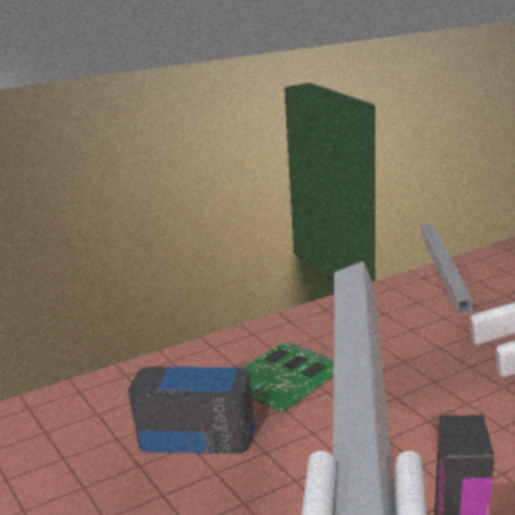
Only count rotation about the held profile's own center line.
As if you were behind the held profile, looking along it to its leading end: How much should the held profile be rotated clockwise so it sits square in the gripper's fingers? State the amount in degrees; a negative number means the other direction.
21
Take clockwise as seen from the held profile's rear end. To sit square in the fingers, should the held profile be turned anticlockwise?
no
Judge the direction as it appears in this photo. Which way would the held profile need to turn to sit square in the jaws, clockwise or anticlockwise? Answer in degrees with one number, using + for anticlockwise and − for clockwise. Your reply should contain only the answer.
-21
